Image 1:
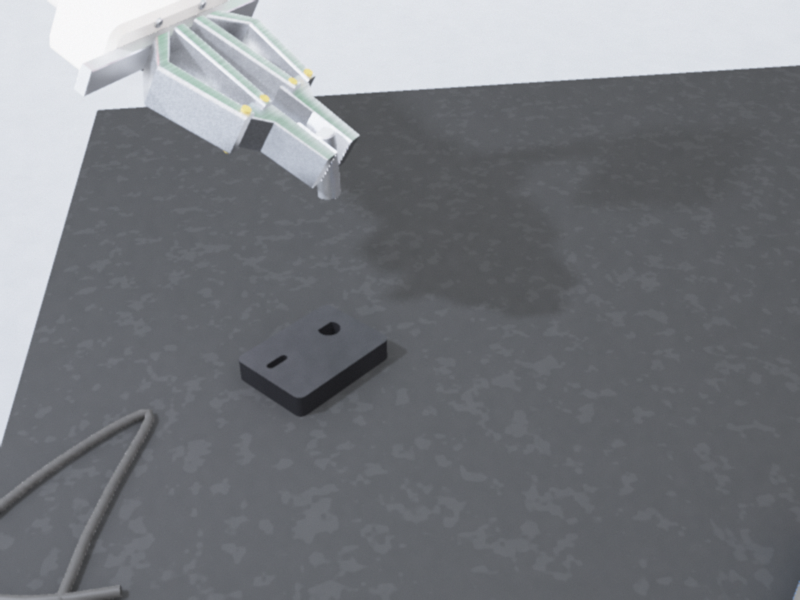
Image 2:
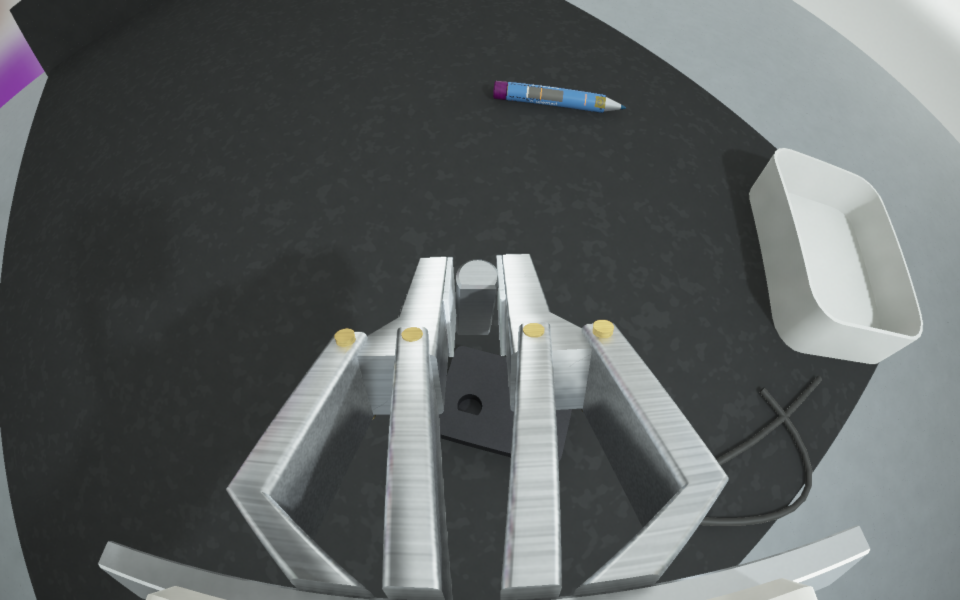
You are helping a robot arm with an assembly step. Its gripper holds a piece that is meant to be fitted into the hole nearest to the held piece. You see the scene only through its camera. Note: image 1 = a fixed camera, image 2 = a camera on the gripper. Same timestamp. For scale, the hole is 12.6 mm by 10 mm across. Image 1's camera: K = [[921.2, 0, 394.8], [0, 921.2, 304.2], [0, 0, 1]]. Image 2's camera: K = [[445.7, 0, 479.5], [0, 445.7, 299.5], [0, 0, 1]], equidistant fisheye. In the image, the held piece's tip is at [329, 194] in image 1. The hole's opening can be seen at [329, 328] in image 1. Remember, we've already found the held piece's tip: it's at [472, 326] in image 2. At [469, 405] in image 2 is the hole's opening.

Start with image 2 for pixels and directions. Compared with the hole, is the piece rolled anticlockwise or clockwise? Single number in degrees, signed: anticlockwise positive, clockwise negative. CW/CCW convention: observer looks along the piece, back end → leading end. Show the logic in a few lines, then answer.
Across its leading end, its midline runs from [457, 326] to [488, 326]
Matched to the hole, that would run from [458, 322] to [487, 330]
So it's rolled about 17° anticlockwise
Answer: 17

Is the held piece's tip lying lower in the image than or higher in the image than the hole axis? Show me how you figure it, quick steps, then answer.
Leading end at [472, 326], hole at [469, 405]
Gap along the axis ≈ 84.5 mm
Pushed straight in, it lands at [472, 395]
Its miss has a component of 10.3 px toward the top of the picture
Scale that way ≈ 1.9 px/mm
Offset = 10.3 / 1.9 = 5.4 mm
Answer: higher

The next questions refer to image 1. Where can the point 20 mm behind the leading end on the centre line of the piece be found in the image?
[325, 158]

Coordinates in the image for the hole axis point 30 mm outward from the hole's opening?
[326, 283]

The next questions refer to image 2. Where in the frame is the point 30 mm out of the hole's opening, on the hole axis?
[469, 389]

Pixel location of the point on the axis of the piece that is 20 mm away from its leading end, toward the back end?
[475, 299]

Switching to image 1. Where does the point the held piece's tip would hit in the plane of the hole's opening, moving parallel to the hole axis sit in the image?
[336, 332]
